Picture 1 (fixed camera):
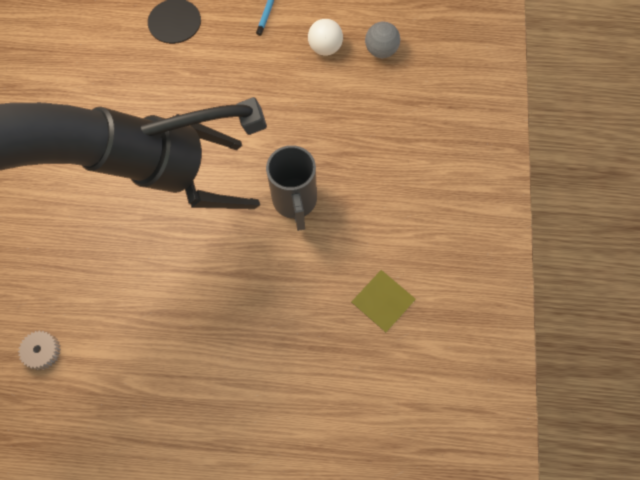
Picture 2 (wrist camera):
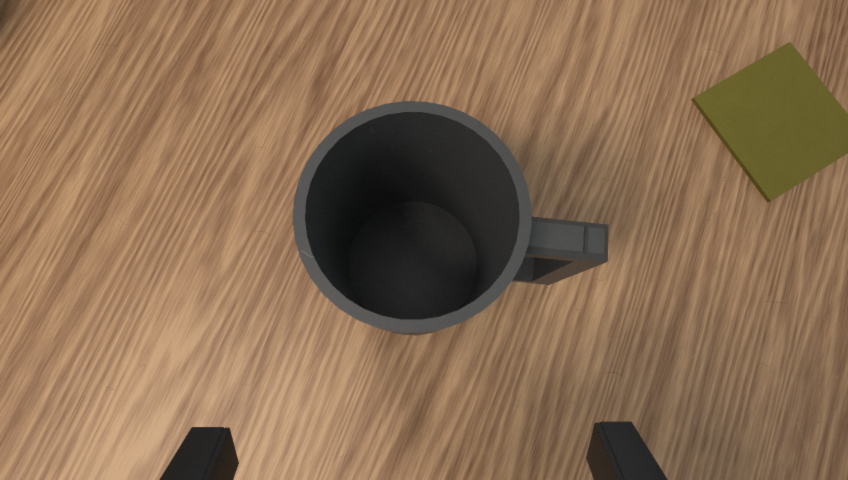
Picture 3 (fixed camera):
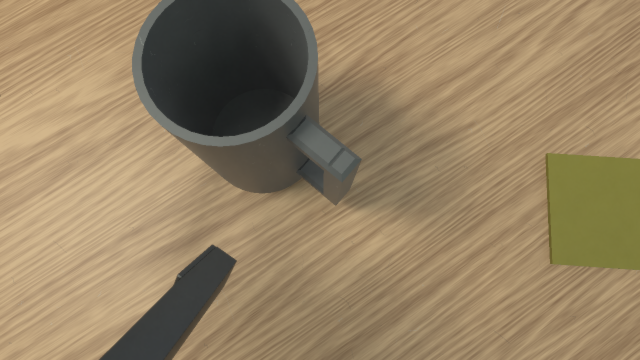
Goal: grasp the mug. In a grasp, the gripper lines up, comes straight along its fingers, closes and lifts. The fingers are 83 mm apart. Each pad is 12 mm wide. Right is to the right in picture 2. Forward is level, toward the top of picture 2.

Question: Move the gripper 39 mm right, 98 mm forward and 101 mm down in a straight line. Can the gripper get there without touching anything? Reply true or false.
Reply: false
